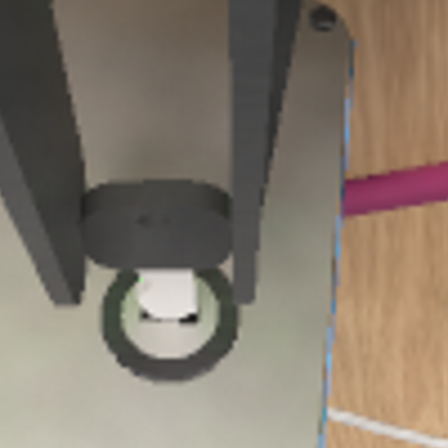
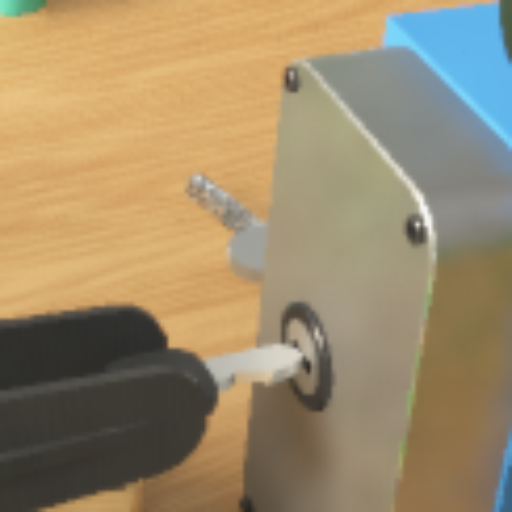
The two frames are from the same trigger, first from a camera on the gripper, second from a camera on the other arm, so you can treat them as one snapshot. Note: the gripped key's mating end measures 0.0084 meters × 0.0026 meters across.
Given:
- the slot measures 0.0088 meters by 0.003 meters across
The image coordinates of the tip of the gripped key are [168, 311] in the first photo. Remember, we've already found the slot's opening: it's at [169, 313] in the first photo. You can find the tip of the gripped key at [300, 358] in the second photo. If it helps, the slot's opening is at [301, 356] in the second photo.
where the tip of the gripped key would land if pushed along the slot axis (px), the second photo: [302, 357]
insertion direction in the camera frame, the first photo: [-0.02, 0.37, 0.93]
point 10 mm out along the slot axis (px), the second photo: [253, 367]
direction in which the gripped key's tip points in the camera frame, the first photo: [-0.03, 0.37, 0.93]
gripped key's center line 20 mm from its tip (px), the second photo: [201, 379]
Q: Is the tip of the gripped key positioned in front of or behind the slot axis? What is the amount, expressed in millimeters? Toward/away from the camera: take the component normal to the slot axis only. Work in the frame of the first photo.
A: behind, 0.2 mm
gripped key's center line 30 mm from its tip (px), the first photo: [156, 221]
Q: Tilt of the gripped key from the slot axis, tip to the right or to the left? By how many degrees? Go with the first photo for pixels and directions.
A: 0°
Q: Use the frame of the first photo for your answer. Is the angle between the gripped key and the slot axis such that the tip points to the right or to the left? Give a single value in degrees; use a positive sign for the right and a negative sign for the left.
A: 0
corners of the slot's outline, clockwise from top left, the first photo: [142, 301], [200, 306], [198, 325], [139, 319]
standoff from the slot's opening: 0.3 mm
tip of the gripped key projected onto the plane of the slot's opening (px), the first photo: [169, 312]
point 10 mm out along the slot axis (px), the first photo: [165, 286]
